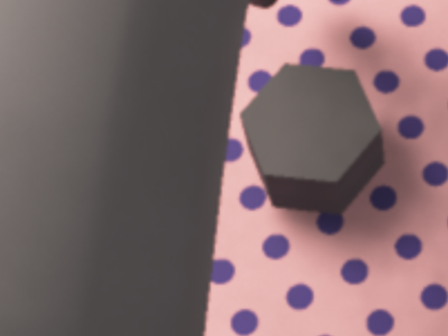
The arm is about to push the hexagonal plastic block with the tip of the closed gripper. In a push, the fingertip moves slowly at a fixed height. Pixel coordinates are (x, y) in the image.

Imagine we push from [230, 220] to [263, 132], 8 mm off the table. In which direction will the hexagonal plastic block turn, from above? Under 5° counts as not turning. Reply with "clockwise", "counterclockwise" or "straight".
clockwise
